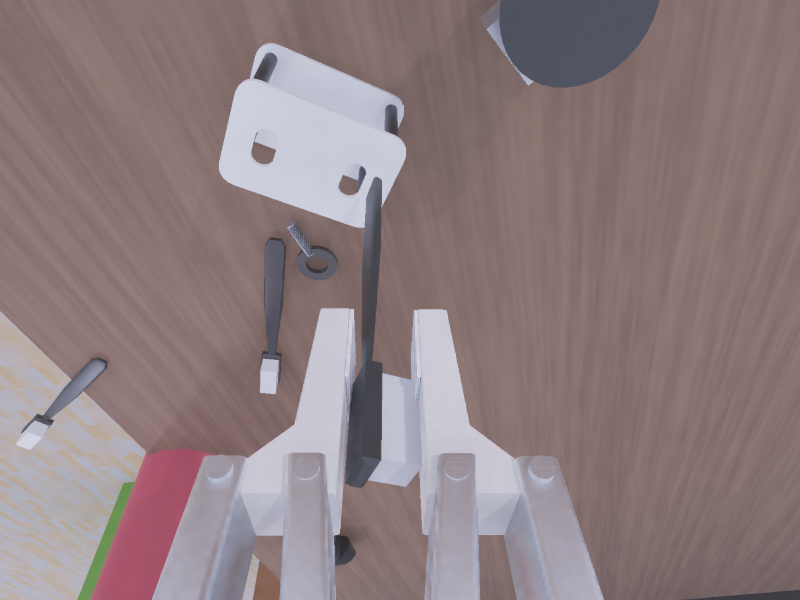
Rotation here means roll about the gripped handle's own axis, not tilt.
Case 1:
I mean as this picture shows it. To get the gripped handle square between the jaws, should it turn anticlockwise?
yes
